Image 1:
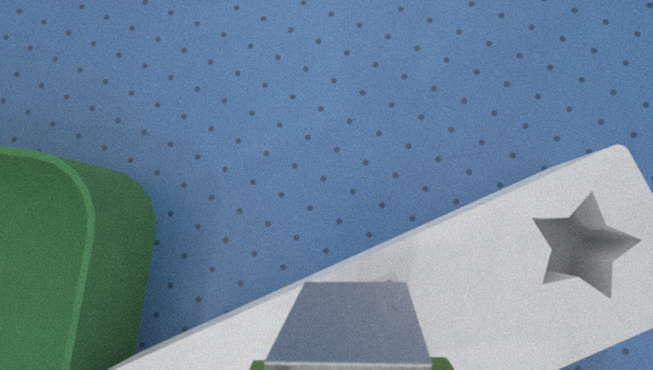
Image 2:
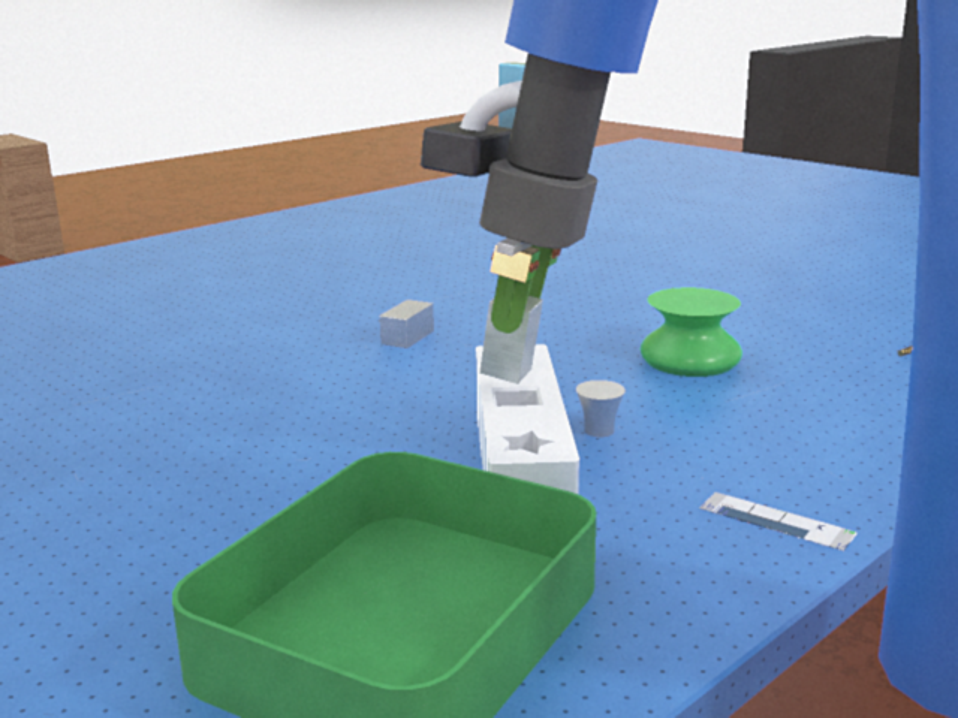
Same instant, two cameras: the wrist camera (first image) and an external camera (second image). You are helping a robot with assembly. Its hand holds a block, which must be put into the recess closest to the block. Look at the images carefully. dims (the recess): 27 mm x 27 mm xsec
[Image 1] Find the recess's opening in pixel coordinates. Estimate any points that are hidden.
(368, 341)
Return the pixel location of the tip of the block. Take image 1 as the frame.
(356, 331)
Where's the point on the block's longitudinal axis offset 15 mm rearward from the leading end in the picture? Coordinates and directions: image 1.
(354, 355)
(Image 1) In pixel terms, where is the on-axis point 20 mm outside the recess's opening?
(368, 360)
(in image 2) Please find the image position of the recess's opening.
(516, 396)
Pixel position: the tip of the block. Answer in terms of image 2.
(505, 371)
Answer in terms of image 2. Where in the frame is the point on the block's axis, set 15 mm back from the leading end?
(509, 350)
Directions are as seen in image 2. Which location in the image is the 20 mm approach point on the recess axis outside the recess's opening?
(516, 366)
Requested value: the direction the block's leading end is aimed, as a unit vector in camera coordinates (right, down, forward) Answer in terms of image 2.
[-0.13, 0.90, 0.41]
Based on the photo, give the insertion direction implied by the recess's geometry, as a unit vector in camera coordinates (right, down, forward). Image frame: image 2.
[0.01, 0.93, 0.36]
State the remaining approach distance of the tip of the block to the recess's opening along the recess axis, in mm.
17.1 mm
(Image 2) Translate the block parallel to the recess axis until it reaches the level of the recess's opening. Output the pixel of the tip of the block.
(505, 396)
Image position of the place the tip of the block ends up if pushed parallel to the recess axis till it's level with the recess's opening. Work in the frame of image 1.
(357, 319)
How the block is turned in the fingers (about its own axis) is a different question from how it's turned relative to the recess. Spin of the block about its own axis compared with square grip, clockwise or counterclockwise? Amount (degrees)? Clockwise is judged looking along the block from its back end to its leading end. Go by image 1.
counterclockwise, 0.3°
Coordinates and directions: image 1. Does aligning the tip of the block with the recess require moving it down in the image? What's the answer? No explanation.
yes
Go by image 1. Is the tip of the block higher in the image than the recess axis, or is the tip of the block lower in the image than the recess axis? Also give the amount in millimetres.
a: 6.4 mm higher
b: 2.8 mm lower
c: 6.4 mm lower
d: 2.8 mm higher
a
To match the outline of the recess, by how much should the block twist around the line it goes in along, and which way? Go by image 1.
Anticlockwise, 23.7°.
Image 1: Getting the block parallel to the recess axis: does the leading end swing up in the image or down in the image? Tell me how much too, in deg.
down, 8.8°
